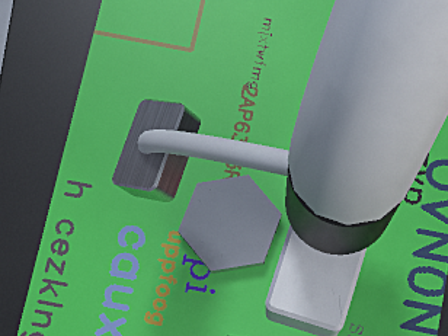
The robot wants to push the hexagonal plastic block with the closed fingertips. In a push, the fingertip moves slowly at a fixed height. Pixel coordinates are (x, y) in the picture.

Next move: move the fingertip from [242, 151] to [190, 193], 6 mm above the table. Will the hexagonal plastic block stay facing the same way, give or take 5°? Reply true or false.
false
